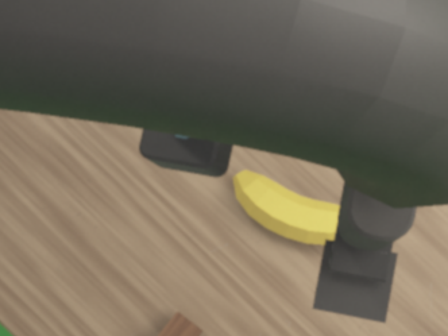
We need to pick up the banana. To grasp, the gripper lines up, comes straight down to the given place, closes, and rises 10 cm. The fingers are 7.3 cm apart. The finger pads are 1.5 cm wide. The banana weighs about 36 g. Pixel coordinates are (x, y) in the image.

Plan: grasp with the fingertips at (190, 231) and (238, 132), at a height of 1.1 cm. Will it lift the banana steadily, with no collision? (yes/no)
no
